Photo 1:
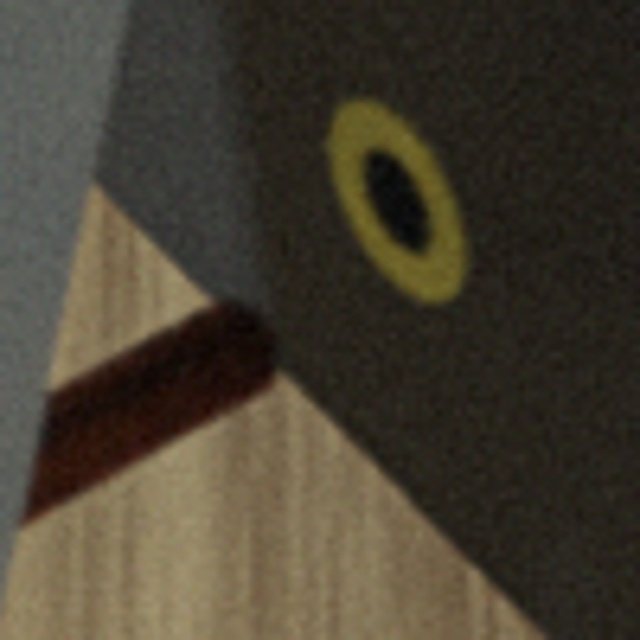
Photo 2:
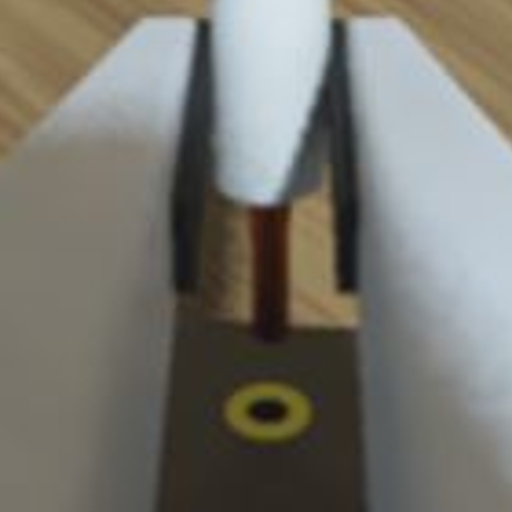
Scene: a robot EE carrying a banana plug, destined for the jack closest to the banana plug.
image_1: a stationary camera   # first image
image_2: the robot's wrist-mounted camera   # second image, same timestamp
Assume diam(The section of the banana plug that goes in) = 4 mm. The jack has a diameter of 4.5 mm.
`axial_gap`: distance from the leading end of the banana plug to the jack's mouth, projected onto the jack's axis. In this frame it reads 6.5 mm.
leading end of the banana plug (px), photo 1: [257, 336]
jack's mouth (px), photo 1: [397, 200]
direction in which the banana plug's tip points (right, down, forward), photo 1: [0.79, -0.47, 0.40]
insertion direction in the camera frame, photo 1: [0.80, -0.44, 0.41]
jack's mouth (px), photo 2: [268, 411]
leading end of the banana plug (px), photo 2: [270, 336]
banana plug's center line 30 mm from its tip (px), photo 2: [270, 59]
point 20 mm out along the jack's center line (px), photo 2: [270, 239]
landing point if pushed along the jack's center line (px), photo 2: [270, 389]
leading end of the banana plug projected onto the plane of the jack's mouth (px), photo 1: [394, 265]
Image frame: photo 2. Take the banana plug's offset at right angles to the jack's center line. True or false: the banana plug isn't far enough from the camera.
False
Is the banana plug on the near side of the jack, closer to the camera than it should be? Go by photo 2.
No
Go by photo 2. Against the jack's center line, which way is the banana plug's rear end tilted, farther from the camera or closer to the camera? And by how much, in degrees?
farther, 1°
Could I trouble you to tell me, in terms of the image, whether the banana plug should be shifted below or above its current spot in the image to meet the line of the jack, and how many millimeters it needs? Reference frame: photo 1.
Above, 2.1 mm
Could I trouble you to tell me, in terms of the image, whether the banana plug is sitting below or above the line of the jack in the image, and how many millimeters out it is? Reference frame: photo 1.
Below, 2.1 mm
